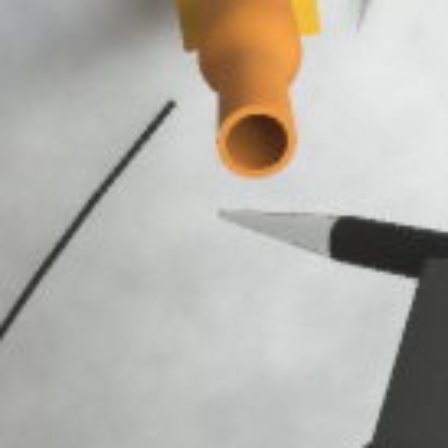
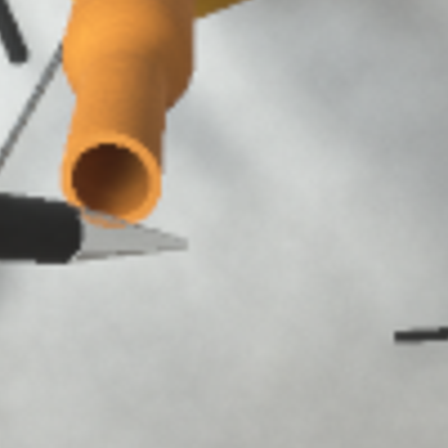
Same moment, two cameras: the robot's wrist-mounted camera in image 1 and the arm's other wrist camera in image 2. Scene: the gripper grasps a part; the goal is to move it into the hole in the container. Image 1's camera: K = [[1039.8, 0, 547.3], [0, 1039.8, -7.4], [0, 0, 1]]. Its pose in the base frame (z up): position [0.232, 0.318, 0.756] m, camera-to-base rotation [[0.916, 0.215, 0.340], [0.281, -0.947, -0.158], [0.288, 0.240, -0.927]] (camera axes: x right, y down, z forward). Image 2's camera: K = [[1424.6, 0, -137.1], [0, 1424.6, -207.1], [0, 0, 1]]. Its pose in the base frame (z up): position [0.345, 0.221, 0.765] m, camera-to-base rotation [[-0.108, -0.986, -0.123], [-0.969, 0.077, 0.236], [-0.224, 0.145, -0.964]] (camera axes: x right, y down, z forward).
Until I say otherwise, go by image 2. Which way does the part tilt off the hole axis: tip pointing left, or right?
right

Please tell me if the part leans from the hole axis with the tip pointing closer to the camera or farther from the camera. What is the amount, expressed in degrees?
farther, 24°

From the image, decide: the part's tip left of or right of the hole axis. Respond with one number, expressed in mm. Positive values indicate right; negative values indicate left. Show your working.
Tip at (183, 244), hole at (110, 180)
Gap along the axis ≈ 11.7 mm
Pushed straight in, it lands at (184, 209)
Its miss has a component of 76.2 px right
Scale that way ≈ 6.73 px/mm
Offset = 76.2 / 6.73 = 11.3 mm
Final answer: 11.3

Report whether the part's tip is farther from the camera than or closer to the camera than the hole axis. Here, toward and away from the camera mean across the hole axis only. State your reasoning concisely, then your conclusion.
Image 2: tip at (183, 244), hole at (110, 180)
Image 1: tip at (220, 213), hole at (257, 142)
Let g be the gap along the axis, d the offset away from image 2's camera, and s the offset to the right in image 2
s ≈ 11.3 mm
In image 2 it looks 6.8 mm out along the axis: 0.4 g + 0.91 d - 0.06 s = 6.8
In image 1 it looks 12.6 mm out along the axis: 0.37 g - 0.41 d + 0.84 s = 12.6
Solving: g = 11.8 mm, d = 3.0 mm
Final answer: farther
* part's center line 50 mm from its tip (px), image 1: (387, 247)
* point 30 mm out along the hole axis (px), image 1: (262, 207)
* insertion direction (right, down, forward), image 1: [-0.29, -0.24, 0.93]
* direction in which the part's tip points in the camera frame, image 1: [-0.74, 0.04, 0.68]
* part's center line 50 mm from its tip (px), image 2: (13, 227)
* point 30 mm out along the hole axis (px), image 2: (97, 272)
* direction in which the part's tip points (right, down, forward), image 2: [0.57, 0.28, 0.77]
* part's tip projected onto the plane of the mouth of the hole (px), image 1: (220, 188)

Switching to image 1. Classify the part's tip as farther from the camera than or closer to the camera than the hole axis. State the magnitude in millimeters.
farther, 9.2 mm

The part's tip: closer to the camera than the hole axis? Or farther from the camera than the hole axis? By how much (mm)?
farther, 9.2 mm
